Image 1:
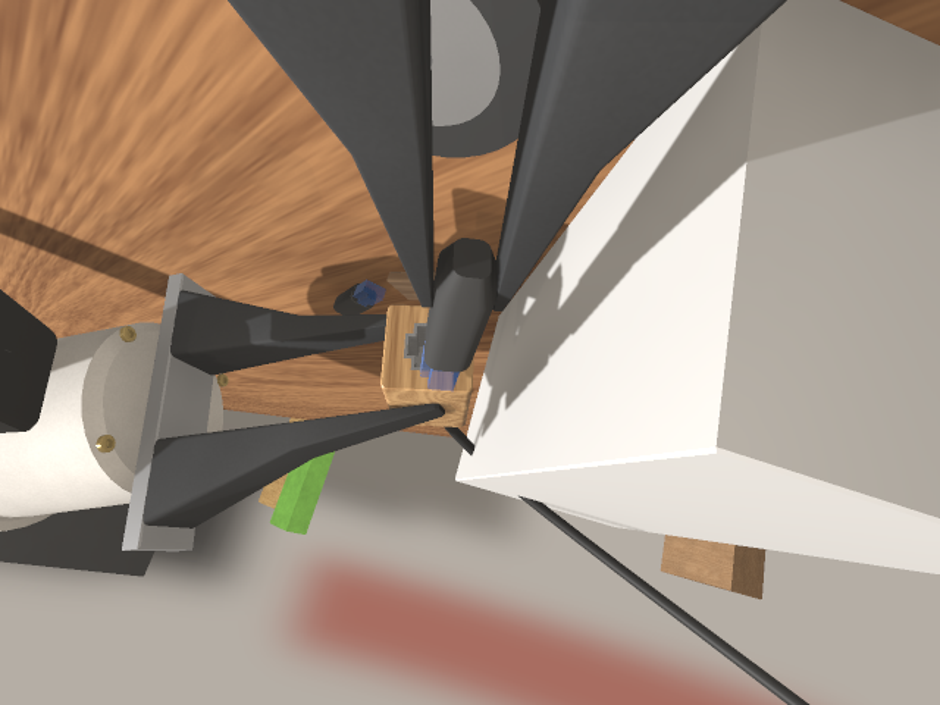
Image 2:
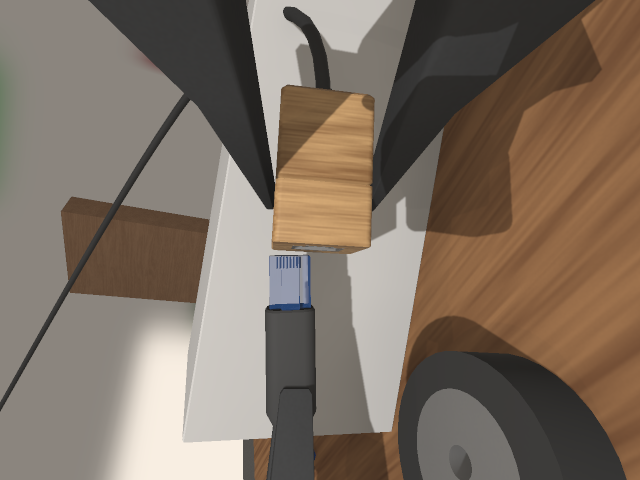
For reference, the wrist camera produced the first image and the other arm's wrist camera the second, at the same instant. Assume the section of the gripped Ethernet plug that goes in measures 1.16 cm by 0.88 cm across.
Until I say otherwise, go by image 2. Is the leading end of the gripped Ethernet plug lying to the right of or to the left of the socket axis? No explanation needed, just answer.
Left
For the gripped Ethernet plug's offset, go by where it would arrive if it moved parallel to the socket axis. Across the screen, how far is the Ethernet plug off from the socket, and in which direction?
8 mm to the left
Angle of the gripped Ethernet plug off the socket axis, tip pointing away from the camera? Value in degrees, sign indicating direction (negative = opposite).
-6
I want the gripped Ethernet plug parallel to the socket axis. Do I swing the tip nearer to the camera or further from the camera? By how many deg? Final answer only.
Further, 6°
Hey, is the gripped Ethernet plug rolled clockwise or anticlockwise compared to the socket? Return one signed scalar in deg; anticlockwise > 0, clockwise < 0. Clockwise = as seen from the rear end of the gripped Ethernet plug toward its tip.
0
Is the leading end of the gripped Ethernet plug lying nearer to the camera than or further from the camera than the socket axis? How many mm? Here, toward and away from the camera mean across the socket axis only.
Further, 3 mm
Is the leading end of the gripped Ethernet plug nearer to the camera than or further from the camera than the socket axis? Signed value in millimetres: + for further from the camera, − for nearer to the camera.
3
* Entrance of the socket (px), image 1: (429, 346)
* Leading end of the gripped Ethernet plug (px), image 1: (441, 370)
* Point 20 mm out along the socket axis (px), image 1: (427, 314)
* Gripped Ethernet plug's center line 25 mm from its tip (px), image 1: (453, 325)
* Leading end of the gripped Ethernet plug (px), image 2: (289, 255)
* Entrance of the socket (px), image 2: (316, 248)
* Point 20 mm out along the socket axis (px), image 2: (313, 320)
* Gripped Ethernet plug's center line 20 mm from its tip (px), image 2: (290, 324)
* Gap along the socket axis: 2 mm
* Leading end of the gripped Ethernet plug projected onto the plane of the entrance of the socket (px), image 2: (289, 248)
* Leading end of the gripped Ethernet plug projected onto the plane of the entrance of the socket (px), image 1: (441, 372)
